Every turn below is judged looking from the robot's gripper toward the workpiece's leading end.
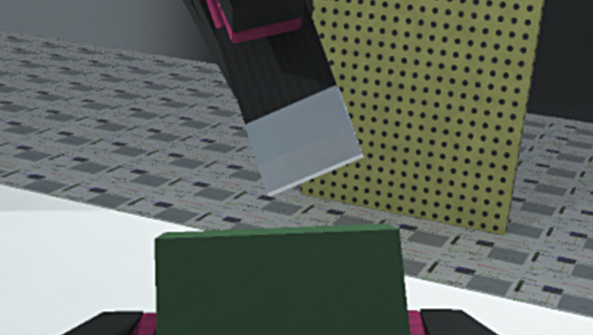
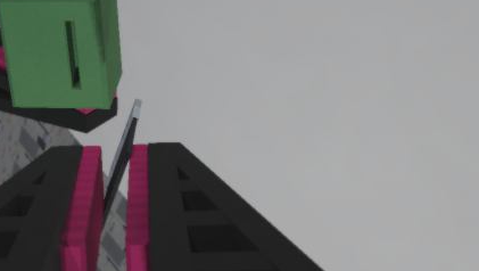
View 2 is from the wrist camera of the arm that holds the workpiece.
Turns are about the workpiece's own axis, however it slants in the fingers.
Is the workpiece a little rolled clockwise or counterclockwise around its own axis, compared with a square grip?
clockwise

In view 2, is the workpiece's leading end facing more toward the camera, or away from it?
away
